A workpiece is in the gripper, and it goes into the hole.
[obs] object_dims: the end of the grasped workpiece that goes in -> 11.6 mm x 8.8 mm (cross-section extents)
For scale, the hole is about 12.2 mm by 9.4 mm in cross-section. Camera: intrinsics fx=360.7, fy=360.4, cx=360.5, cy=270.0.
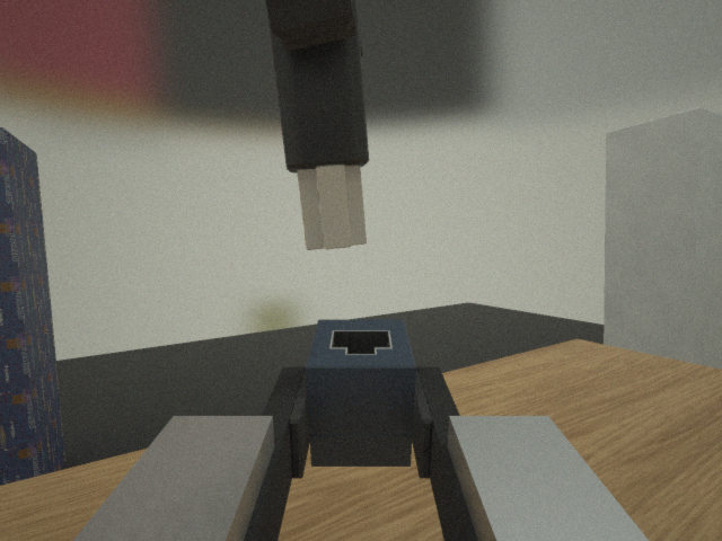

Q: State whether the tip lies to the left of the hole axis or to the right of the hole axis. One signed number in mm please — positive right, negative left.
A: -5.1
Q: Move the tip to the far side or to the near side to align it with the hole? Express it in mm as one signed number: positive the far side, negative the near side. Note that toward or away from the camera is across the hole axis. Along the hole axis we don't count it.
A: -1.3
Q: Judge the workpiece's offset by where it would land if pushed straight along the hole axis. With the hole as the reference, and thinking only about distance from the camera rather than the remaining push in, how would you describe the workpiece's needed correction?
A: Closer to the camera
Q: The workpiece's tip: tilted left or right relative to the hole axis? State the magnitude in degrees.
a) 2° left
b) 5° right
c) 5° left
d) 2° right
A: b
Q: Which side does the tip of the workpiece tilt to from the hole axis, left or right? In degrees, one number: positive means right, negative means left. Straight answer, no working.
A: 5
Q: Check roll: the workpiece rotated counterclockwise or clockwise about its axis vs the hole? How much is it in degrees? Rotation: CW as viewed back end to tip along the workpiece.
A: 11° counterclockwise
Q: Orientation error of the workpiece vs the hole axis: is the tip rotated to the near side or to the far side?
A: near side
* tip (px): (335, 245)
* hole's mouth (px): (360, 339)
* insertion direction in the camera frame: [0.00, 0.95, 0.31]
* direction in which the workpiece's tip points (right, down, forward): [0.09, 0.98, 0.19]
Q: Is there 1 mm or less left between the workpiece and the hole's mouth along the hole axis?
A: no
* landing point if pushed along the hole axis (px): (337, 337)
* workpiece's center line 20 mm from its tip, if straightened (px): (332, 139)
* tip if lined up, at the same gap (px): (360, 246)
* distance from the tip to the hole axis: 5.2 mm
